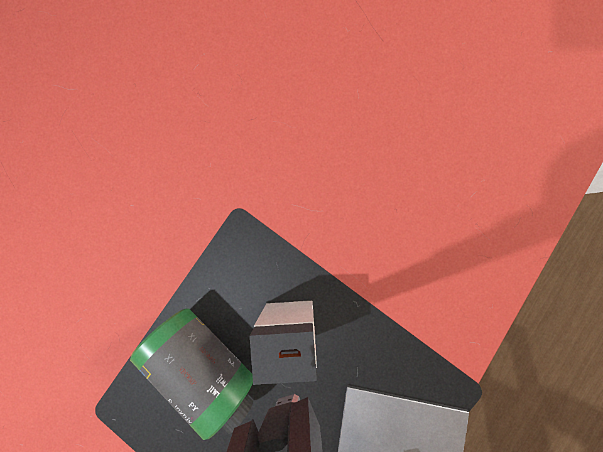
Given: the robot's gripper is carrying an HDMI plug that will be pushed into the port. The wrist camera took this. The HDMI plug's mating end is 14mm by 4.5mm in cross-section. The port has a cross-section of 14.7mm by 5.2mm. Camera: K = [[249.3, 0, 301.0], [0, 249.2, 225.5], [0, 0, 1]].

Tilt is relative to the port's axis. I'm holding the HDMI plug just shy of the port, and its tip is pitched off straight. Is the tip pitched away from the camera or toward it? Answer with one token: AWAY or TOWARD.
TOWARD
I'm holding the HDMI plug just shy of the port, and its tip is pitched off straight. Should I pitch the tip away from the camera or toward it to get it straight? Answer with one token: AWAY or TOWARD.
AWAY
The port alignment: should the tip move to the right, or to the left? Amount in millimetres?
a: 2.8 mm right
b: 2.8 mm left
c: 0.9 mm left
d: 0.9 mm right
b
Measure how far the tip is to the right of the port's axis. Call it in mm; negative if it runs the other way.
2.8
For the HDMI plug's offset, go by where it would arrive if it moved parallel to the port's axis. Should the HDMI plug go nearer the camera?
Yes
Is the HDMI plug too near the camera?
No
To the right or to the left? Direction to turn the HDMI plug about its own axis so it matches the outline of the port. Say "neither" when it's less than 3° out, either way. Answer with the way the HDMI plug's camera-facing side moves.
right
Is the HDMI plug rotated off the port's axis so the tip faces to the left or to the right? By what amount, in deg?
right, 9°
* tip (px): (288, 399)
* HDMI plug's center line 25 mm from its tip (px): (274, 437)
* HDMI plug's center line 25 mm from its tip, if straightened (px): (283, 437)
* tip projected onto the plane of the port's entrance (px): (291, 373)
